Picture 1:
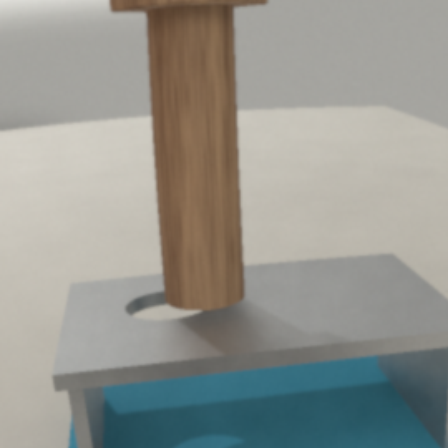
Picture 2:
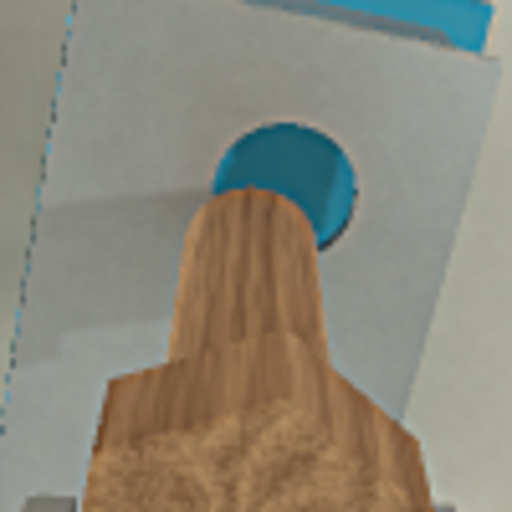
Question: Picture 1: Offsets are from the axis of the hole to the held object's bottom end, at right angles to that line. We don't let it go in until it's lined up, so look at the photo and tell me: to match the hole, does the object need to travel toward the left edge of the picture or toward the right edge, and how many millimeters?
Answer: Toward the left edge, 8.5 mm

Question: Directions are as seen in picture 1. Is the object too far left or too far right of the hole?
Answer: right

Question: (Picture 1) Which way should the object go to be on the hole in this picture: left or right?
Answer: left

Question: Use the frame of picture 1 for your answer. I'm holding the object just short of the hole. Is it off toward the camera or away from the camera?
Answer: It's off toward the camera.

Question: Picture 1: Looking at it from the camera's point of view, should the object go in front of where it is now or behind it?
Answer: behind

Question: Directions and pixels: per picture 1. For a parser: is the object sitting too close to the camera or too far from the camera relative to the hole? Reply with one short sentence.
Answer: It is too close to the camera.
